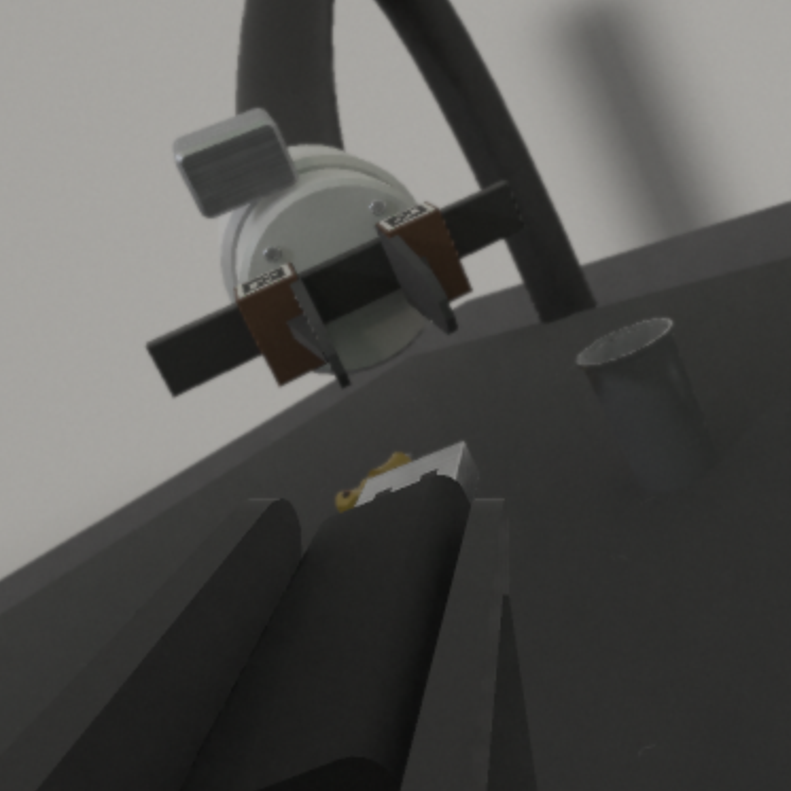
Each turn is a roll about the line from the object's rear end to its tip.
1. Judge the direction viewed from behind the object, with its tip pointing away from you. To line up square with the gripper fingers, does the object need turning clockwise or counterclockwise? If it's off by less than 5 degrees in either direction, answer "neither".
Clockwise

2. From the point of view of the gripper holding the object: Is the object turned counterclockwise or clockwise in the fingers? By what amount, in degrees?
Counterclockwise, 23 degrees

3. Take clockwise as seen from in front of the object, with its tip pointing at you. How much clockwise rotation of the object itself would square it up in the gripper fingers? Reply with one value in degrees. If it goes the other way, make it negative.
-23

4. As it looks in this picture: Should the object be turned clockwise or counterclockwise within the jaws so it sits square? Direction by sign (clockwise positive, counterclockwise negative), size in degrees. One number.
23
